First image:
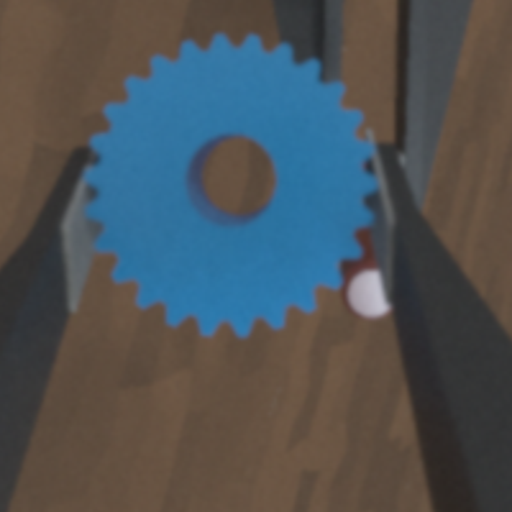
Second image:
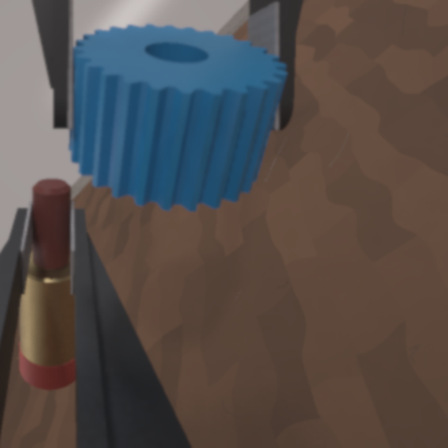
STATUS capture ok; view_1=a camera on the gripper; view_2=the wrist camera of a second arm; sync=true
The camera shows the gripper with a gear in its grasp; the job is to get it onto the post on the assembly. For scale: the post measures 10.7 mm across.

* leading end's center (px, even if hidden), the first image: (240, 175)
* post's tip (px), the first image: (371, 293)
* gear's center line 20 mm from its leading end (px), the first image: (231, 179)
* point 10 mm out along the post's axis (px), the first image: (379, 320)
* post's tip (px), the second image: (51, 183)
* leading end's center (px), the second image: (160, 152)
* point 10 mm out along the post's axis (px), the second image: (51, 147)
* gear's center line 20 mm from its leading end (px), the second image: (174, 61)
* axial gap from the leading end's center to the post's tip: 16 mm
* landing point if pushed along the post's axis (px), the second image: (156, 226)
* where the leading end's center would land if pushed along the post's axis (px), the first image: (243, 147)
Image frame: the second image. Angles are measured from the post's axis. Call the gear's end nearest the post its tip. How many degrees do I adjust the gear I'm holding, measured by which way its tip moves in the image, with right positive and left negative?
3°
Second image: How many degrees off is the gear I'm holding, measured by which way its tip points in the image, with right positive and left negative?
-3°
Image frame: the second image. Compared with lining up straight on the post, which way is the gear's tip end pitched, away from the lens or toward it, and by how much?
Away from the lens, 15°
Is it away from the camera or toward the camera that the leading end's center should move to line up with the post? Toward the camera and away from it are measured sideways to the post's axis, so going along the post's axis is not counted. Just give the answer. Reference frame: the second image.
away
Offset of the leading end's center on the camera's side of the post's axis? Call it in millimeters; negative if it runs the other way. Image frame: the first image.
+29
